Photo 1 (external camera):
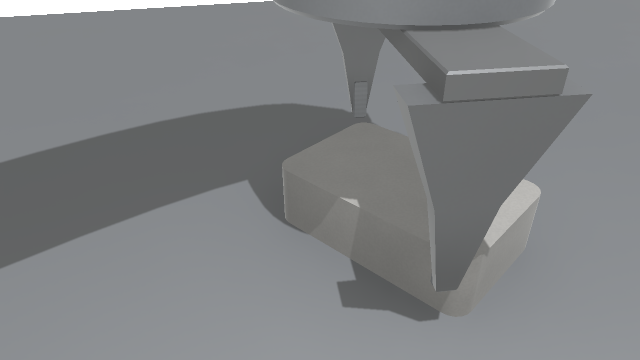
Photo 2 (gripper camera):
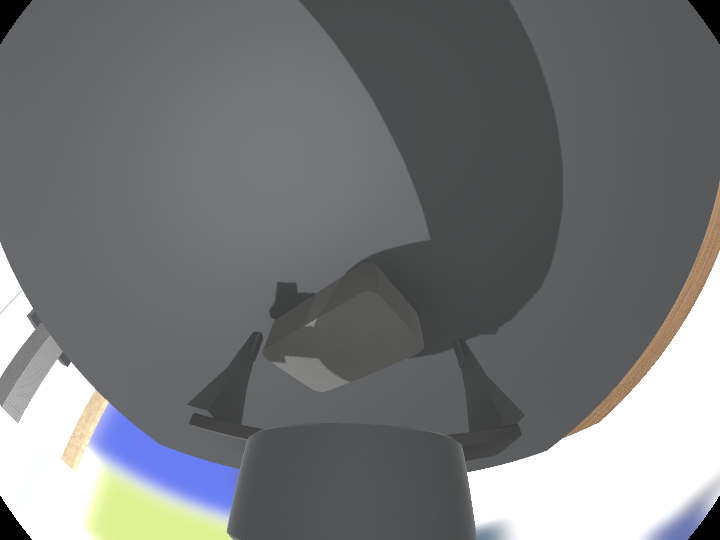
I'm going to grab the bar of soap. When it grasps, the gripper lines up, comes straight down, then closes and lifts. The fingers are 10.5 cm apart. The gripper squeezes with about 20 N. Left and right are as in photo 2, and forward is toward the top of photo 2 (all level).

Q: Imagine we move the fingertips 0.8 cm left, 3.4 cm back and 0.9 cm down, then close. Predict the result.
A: It slips out as the fingers close.

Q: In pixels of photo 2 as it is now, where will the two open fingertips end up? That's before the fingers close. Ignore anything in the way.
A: [267, 359] and [427, 365]

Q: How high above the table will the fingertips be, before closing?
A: 0.7 cm

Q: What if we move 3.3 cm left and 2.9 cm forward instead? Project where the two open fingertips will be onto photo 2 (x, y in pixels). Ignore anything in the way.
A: [195, 290] and [401, 300]

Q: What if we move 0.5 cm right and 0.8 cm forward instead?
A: [267, 324] and [465, 330]

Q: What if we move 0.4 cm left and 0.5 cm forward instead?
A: [253, 328] and [448, 335]
